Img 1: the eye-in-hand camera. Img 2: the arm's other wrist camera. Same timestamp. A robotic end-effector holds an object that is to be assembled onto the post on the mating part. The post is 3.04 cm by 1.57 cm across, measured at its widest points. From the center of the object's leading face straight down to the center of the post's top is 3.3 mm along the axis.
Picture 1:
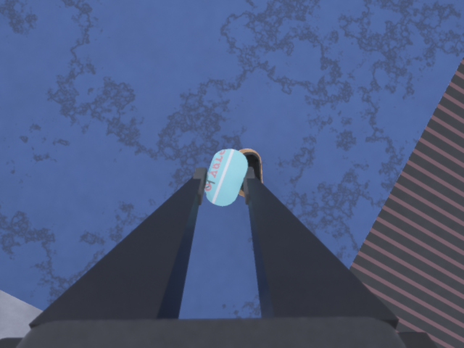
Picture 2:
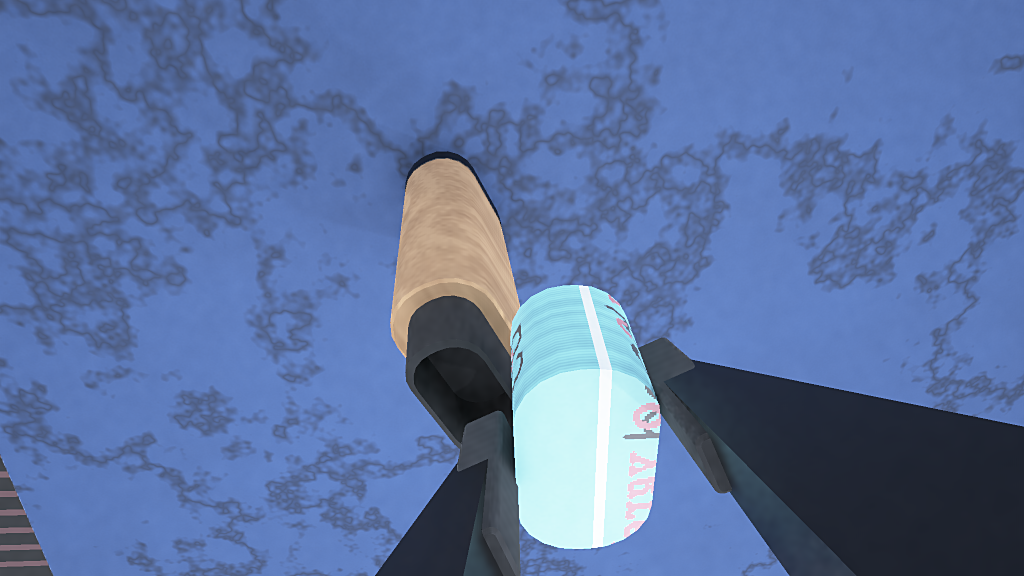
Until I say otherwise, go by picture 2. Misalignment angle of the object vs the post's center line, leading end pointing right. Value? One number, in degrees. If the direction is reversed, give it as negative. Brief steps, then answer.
Leading end at (568, 370)
20 mm back along its center line: (582, 449)
If it were straight, that would be at (594, 452)
The difference has a component of 11.6 px left
At about 6.61 px/mm, that's 11.6 / 6.61 = 1.8 mm
Its rear end leans asin(1.8 / 20) = 5° that way, so its leading end points right
Answer: +5
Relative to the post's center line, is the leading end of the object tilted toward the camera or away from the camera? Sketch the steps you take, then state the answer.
Leading end at (568, 370)
20 mm back along its center line: (582, 449)
If it were straight, that would be at (594, 452)
The difference has a component of 5.1 px toward the camera
At about 4.66 px/mm, that's 5.1 / 4.66 = 1.1 mm
Its rear end leans asin(1.1 / 20) = 3° that way, so its leading end points away from the camera
Answer: Away
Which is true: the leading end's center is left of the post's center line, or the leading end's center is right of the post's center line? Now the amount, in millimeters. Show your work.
Leading end at (568, 370), post at (469, 401)
Gap along the axis ≈ 3.3 mm
Pushed straight on, it lands at (565, 359)
Its miss has a component of 101.7 px right
Scale that way ≈ 5.34 px/mm
Offset = 101.7 / 5.34 = 19.0 mm
Answer: Right, 19.0 mm
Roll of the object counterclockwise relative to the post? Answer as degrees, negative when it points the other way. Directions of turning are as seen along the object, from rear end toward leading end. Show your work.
Across its leading end, its midline runs from (512, 372) to (625, 367)
Matched to the post, that would run from (517, 391) to (621, 348)
So it's rolled about 24° clockwise
Answer: -24
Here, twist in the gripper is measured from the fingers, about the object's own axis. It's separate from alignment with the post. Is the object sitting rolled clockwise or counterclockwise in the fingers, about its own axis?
Clockwise
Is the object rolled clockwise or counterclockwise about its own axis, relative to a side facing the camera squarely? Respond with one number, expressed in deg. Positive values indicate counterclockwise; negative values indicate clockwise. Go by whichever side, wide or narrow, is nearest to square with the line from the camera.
-9
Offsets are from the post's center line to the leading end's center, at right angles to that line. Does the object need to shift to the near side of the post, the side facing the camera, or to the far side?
far
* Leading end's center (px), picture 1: (222, 174)
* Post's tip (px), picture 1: (250, 172)
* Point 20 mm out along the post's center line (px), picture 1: (254, 173)
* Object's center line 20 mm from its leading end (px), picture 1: (225, 177)
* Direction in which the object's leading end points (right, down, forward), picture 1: [-0.14, -0.08, 0.99]
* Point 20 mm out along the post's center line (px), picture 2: (476, 484)
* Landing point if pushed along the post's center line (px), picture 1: (222, 174)
